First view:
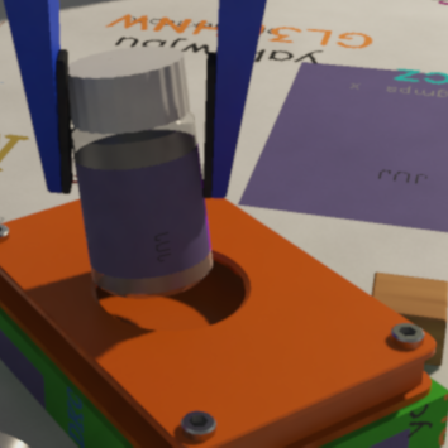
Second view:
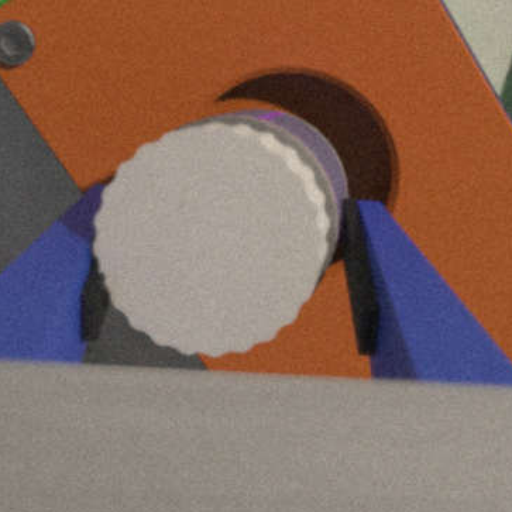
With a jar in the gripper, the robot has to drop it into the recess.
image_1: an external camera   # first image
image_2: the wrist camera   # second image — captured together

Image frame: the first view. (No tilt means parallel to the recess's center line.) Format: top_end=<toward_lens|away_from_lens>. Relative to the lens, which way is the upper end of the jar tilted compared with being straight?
top_end=away_from_lens

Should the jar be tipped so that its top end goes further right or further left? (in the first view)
right

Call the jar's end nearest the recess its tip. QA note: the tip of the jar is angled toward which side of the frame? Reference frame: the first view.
Right

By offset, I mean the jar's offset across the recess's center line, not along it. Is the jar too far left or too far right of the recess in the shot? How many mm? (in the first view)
Left, 3.9 mm

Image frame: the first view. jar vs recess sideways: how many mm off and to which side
3.9 mm, left

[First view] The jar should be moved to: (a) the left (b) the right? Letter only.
b

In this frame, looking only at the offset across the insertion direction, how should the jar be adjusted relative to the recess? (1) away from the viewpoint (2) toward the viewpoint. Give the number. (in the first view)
1
